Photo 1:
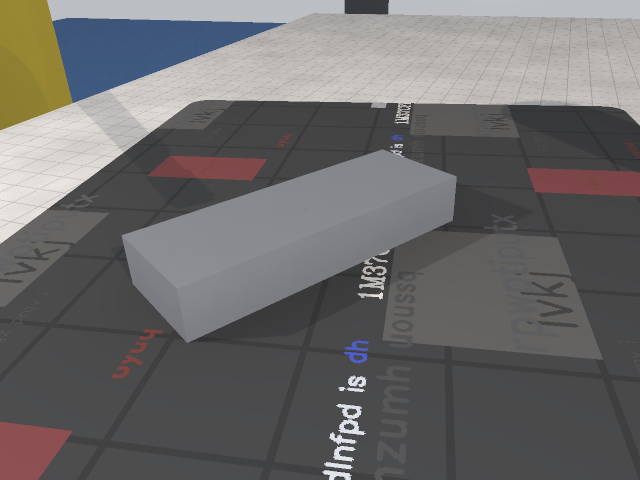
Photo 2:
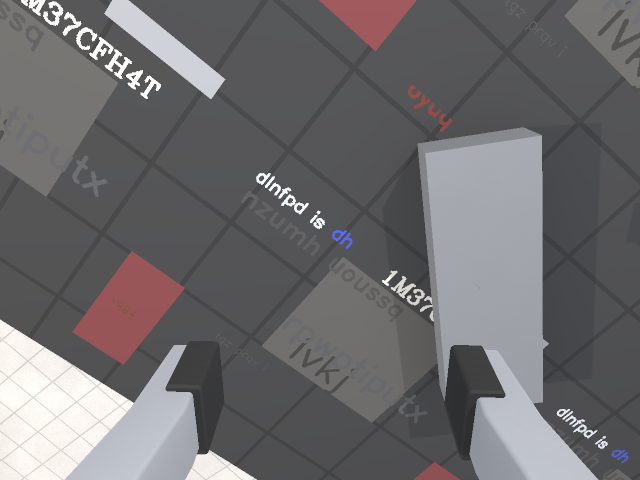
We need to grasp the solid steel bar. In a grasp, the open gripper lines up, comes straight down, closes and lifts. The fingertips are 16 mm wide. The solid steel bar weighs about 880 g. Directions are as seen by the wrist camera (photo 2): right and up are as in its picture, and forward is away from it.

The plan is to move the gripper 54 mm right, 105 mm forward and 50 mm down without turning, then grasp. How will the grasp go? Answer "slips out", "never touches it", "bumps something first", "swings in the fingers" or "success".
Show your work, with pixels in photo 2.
Open fingertips: (382, 419) and (506, 422)
Their height above the table: 27 mm
Way in: clear.
Between the pads: nothing. They close 6 mm short of it.
Answer: never touches it

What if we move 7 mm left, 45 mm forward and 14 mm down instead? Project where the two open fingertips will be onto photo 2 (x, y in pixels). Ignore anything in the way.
(228, 379) and (394, 382)

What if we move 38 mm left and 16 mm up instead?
(74, 310) and (296, 313)
